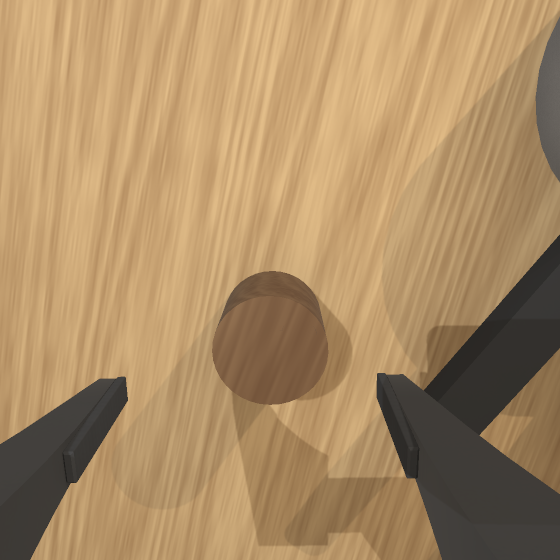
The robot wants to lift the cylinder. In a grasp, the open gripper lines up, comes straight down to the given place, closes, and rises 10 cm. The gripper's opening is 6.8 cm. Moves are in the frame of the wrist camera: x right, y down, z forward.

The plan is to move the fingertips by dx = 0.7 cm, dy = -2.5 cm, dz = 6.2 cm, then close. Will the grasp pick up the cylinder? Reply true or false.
false

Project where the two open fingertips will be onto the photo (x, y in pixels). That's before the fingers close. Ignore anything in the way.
[190, 290] and [363, 287]
